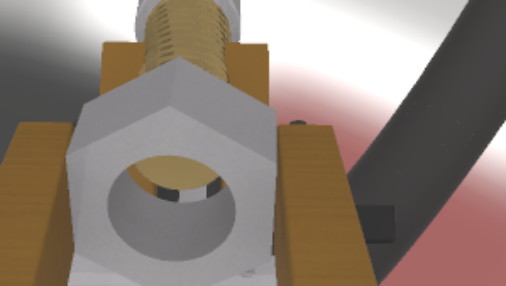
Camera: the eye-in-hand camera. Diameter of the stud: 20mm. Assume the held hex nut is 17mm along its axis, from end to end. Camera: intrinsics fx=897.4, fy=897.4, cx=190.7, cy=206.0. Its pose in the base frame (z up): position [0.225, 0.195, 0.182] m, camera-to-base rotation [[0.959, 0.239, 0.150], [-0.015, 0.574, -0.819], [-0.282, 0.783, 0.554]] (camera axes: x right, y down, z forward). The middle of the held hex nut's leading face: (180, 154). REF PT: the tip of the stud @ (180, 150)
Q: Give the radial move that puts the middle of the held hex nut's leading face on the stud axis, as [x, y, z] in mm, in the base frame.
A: [1.4, -0.2, 6.1]
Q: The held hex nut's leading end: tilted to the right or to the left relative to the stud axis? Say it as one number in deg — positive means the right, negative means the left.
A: 2.9
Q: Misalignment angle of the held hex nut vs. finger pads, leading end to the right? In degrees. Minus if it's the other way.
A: 2.8
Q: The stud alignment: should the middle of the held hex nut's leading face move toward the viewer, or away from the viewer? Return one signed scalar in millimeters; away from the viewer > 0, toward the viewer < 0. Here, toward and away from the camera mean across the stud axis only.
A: 6.3
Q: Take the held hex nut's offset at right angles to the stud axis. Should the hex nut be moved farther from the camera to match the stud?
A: Yes
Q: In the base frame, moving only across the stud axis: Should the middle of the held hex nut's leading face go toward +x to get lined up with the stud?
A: Yes
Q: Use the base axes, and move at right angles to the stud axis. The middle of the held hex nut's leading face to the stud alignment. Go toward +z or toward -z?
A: +z
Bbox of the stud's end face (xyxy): [132, 108, 228, 189]
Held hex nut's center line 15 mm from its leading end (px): (172, 203)
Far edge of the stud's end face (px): (178, 189)
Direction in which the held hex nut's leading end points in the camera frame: [0.07, -0.57, 0.82]
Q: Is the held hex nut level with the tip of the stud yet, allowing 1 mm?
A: No
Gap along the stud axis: 10.8 mm
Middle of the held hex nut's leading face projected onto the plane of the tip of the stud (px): (182, 121)
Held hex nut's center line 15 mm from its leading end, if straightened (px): (177, 206)
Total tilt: 3.6°
